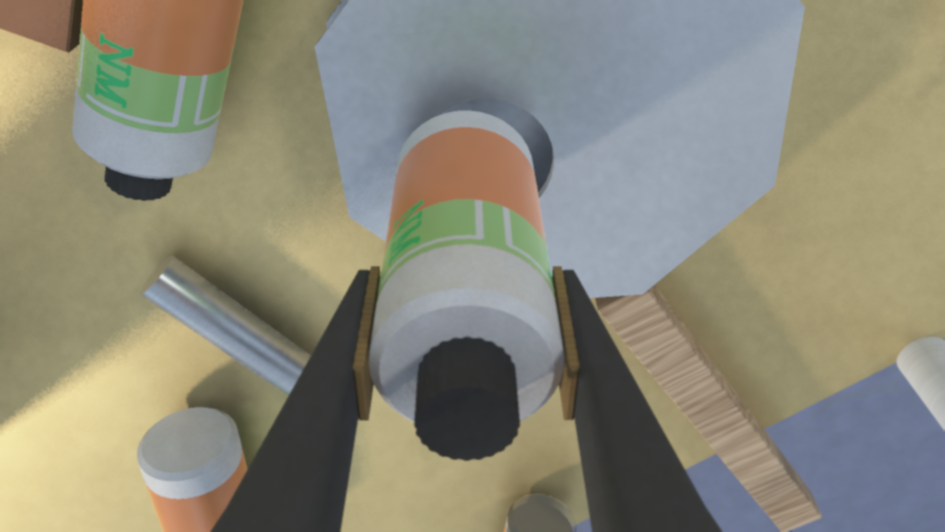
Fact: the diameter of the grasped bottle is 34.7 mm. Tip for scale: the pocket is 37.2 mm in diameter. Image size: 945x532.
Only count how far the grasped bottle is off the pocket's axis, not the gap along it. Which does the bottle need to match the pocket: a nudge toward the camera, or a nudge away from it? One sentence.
It needs a nudge away from the camera.
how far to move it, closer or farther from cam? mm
farther, 3.4 mm
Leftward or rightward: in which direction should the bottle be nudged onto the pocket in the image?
Rightward
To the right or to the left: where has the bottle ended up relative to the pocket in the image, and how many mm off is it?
To the left, 5.2 mm
